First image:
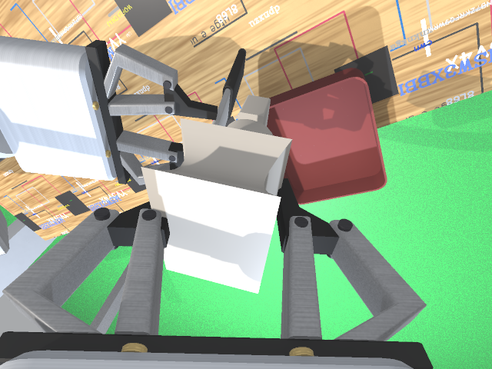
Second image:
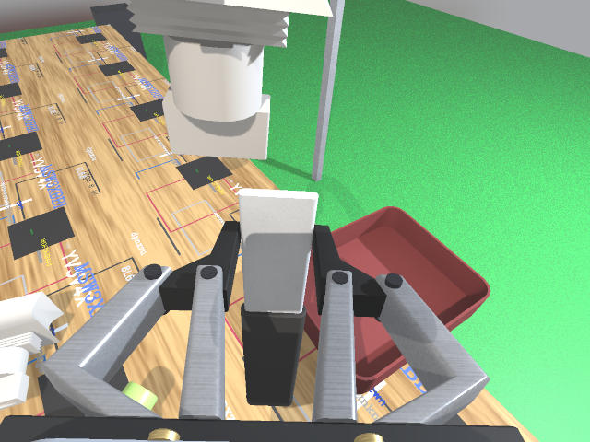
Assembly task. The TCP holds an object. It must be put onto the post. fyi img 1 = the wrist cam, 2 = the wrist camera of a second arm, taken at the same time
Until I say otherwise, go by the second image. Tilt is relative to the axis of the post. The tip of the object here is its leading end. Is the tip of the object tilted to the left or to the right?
The tip is tilted to the left.
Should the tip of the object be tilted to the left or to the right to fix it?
The tip should be tilted to the right.
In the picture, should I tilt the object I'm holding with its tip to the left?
No
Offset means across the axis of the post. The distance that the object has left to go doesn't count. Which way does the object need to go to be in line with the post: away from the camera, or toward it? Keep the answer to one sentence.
It needs to go toward the camera.
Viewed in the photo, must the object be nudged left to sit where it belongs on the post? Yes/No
No
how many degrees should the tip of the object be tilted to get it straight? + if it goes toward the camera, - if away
+7°
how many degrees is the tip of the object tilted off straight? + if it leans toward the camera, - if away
-7°
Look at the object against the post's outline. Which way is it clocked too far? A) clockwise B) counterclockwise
B
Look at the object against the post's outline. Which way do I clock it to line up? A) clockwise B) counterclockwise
A
